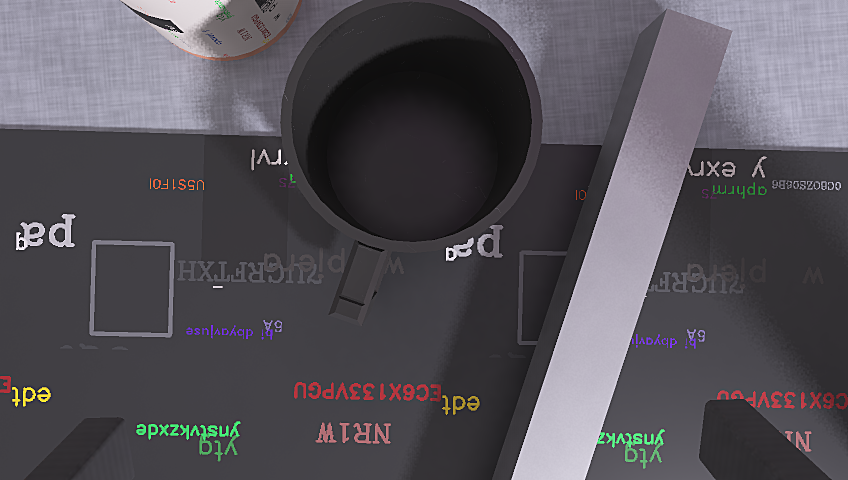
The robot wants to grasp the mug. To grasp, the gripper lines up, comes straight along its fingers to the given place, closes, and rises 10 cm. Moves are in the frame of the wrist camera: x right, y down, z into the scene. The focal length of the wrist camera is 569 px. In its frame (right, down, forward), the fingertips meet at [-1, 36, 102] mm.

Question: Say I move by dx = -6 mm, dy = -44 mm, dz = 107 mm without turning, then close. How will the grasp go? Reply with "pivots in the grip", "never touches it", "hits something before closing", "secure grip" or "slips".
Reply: secure grip

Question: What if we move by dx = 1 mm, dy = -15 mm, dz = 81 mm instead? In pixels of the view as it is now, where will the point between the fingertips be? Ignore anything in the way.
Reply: [424, 304]

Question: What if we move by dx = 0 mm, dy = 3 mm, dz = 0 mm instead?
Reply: [418, 453]

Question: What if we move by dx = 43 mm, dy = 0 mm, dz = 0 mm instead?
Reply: [659, 438]
